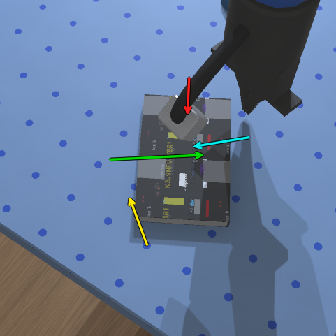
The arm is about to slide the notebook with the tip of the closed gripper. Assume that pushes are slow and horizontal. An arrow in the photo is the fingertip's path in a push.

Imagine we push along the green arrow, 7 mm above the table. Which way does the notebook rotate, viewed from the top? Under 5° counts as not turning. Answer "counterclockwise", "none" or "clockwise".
none
